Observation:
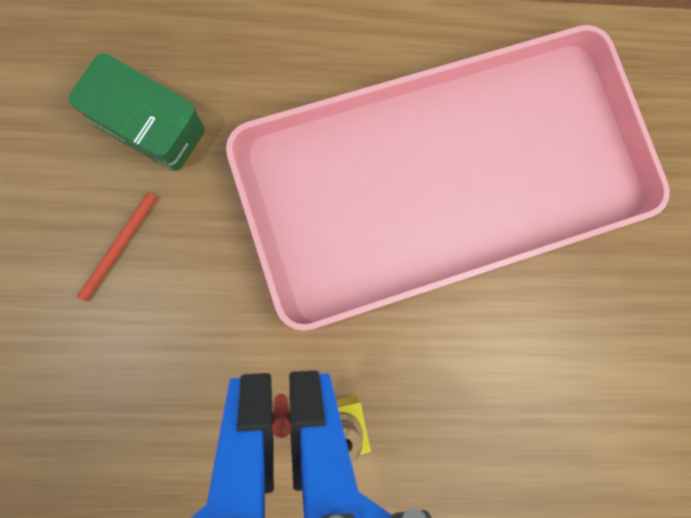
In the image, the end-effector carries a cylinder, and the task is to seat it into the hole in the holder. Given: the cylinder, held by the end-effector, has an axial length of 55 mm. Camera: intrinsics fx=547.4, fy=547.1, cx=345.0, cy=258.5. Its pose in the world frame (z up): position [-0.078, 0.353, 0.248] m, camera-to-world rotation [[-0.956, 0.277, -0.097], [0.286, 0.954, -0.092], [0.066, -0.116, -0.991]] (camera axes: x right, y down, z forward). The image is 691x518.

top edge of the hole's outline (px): (345, 438)
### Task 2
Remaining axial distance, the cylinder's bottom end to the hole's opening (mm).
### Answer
Hard to tell when looking along the axis: roughly 0 to 22 mm. A side view would help.
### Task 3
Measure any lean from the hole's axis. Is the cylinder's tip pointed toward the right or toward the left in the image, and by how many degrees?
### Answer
Toward the left, 3°
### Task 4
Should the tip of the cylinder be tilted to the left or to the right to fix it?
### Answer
The tip should be tilted to the right.
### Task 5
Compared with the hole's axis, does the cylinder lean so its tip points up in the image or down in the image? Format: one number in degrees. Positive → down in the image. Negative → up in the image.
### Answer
1
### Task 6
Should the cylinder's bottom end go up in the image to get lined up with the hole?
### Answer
no
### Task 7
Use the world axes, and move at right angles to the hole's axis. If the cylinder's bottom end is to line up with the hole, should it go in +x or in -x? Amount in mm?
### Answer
17 mm -x
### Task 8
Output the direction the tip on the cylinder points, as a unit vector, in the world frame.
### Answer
[0.06, 0.00, -1.00]
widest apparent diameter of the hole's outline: 15 px
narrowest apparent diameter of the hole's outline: 14 px
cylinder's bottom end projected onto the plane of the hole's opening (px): (282, 397)
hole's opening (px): (345, 445)
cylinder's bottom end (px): (280, 400)
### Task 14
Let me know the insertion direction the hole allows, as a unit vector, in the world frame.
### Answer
[0.00, 0.00, -1.00]
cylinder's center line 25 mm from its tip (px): (281, 410)
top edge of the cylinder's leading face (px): (281, 393)
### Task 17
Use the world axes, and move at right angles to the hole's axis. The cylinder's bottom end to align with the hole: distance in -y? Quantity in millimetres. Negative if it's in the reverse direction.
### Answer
-23
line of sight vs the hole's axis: 13 degrees
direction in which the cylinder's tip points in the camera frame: [-0.12, 0.13, 0.98]
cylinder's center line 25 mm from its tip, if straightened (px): (276, 412)
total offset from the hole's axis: 29 mm
